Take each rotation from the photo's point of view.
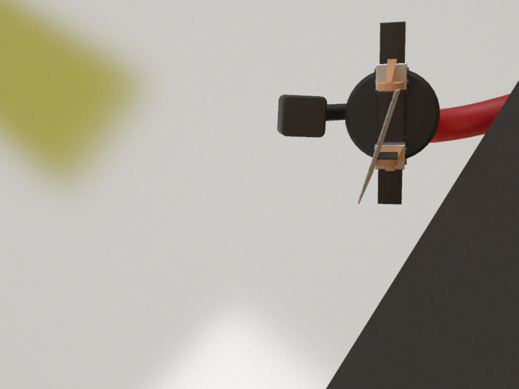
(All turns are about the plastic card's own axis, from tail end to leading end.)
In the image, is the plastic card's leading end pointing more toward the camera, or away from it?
Toward
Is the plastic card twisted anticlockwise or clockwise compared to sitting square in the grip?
Clockwise
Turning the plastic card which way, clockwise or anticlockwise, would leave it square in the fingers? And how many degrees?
Anticlockwise, 17 deg
